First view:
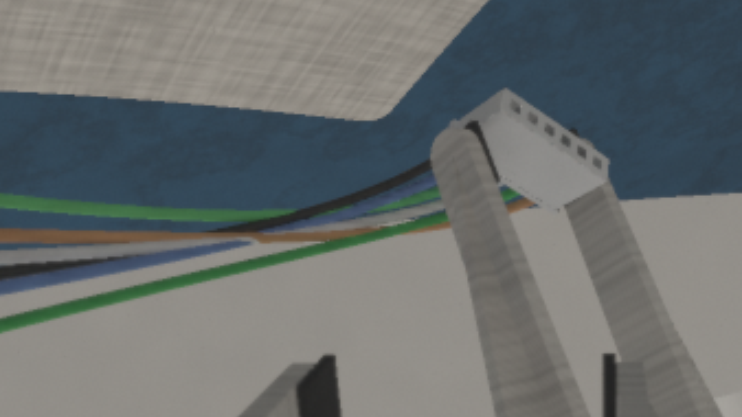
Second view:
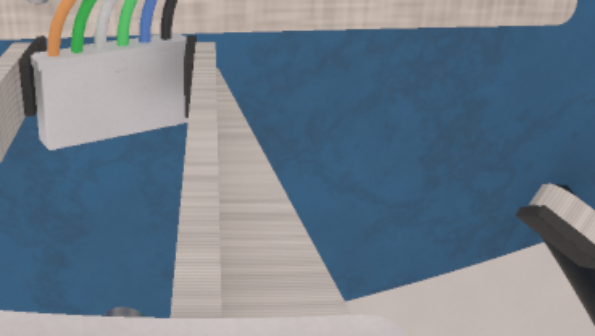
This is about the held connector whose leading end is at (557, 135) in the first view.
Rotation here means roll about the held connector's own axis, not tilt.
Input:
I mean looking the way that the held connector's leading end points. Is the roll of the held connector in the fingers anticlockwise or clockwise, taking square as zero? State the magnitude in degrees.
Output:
anticlockwise, 30°
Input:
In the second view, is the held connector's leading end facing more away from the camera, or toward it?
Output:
away
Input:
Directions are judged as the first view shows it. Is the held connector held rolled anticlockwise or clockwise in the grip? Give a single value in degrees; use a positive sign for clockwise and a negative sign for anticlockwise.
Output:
30
